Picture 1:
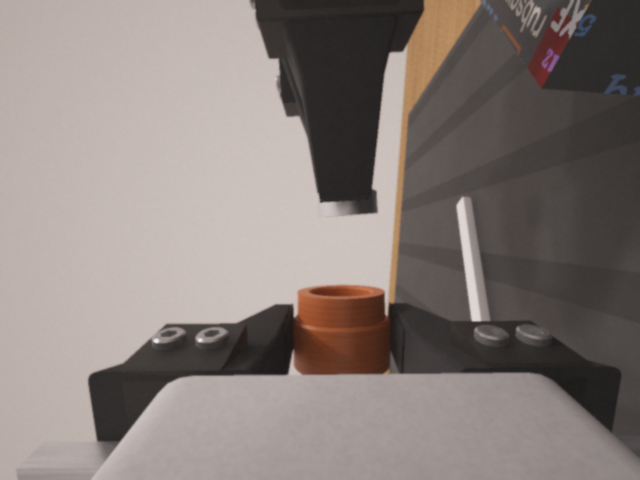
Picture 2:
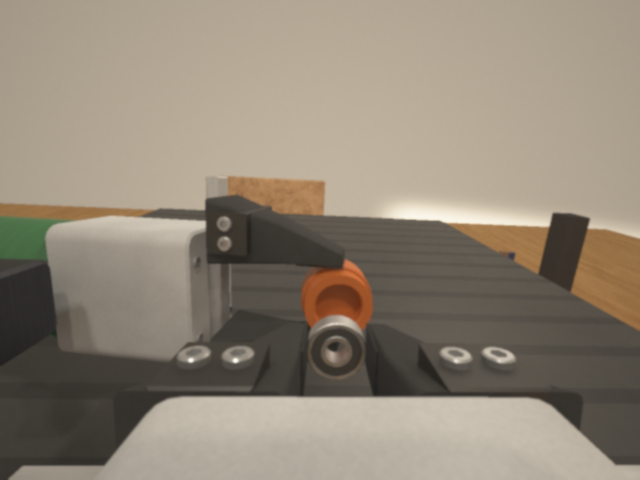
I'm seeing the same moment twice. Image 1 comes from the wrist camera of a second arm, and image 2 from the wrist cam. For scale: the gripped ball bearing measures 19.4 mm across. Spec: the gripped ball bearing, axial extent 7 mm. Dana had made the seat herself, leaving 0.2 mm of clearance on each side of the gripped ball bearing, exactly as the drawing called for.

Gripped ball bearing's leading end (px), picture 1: [347, 215]
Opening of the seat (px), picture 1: [340, 290]
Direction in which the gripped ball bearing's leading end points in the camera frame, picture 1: [0.07, 1.00, 0.05]
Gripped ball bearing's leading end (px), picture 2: [335, 342]
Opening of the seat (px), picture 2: [338, 308]
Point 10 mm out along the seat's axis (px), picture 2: [341, 318]
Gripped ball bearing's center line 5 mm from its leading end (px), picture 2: [336, 348]
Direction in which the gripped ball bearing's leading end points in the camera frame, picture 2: [-0.01, -0.12, 0.99]
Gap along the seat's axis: 0.0247 m
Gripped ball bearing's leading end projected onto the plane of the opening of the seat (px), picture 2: [330, 313]
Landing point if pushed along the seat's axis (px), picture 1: [348, 292]
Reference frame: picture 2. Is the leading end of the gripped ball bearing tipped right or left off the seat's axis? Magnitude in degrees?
2.4° right
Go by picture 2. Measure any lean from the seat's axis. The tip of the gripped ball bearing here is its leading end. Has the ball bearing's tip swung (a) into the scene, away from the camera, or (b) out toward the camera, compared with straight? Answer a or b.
a
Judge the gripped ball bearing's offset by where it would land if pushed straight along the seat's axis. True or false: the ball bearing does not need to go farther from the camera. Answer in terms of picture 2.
True
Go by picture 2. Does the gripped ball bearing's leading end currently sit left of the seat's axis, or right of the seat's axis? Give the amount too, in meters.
0.0039 m left
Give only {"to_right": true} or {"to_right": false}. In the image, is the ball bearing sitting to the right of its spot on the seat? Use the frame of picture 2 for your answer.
{"to_right": false}
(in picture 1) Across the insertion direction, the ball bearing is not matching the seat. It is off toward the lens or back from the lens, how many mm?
Toward the lens, 3.3 mm.
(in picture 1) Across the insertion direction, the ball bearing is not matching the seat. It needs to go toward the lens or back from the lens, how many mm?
Back from the lens, 3.3 mm.
